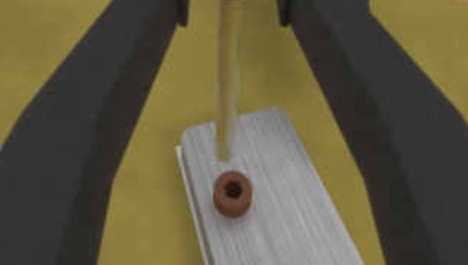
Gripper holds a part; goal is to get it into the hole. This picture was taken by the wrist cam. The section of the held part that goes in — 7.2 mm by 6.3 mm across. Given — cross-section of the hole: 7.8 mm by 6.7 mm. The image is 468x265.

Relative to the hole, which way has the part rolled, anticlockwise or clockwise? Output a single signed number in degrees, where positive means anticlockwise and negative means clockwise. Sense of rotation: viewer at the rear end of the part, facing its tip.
6

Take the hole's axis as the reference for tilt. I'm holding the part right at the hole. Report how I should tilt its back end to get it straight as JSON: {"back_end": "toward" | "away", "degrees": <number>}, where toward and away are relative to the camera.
{"back_end": "toward", "degrees": 3}

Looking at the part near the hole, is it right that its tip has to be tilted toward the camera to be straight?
No

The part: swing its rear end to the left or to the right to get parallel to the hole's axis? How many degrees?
right, 1 degree

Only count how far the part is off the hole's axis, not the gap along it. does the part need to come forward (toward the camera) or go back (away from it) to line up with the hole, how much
back, 3.0 mm

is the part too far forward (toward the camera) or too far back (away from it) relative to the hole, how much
too far forward, 3.0 mm

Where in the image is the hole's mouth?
[233, 188]

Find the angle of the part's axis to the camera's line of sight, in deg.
38 degrees

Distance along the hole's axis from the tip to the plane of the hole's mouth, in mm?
23.9 mm

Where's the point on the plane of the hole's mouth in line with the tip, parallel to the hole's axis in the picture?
[222, 194]
